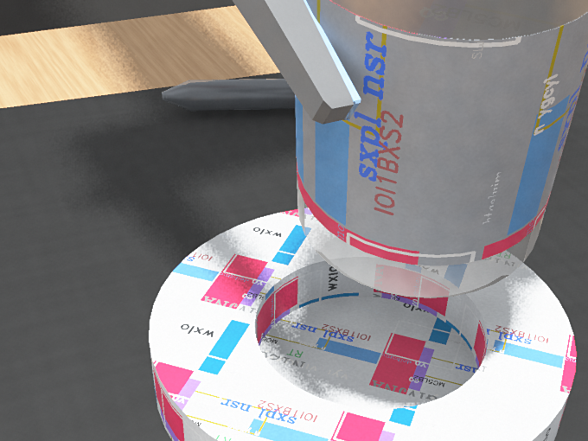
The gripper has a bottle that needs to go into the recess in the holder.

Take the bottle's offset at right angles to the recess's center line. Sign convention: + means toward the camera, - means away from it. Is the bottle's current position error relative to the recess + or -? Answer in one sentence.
The error is -.
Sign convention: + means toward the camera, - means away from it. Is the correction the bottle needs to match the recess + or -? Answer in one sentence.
The correction is +.
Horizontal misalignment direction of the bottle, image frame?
right
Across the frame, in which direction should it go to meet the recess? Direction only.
left
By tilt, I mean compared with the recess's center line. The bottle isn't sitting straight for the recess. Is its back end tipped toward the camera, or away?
Toward
